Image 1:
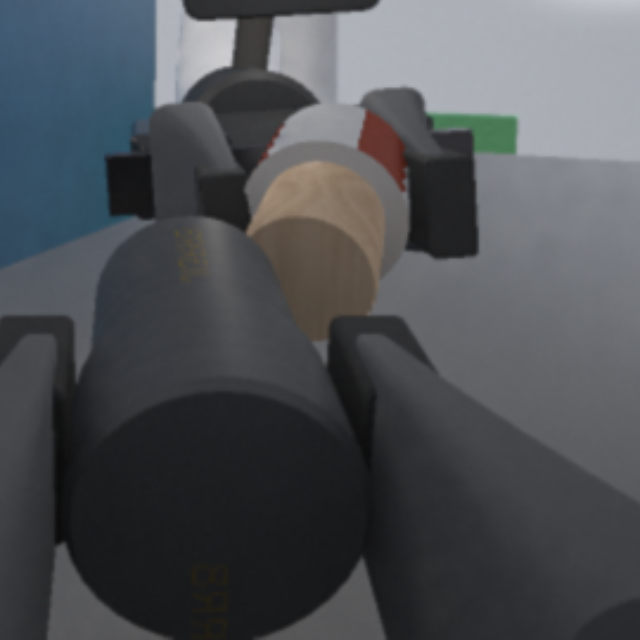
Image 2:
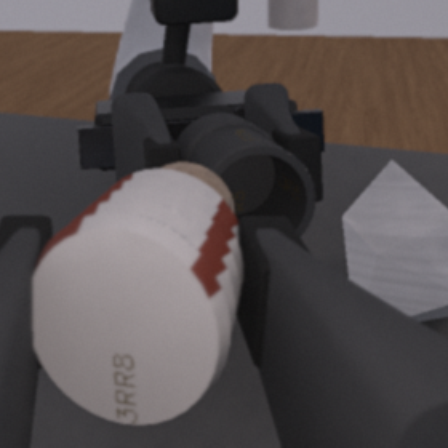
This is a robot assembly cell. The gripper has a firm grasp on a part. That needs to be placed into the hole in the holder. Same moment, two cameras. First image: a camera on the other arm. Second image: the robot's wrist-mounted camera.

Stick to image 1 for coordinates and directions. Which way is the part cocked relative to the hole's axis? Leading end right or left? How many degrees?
19° left
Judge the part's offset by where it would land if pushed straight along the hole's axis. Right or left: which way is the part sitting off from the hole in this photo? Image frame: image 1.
right
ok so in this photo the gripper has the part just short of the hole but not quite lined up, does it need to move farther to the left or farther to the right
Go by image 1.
farther to the left
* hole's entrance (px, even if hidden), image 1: (188, 302)
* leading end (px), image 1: (304, 279)
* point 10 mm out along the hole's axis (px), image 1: (184, 273)
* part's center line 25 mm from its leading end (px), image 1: (321, 220)
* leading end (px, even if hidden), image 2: (186, 208)
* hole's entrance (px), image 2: (259, 201)
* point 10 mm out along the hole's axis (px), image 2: (271, 214)
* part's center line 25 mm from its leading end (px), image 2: (164, 245)
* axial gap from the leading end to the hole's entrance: 5.2 mm
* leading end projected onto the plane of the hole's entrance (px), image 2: (183, 201)
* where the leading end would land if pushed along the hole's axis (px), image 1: (311, 294)
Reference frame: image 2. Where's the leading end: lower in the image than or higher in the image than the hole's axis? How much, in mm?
0.0 mm
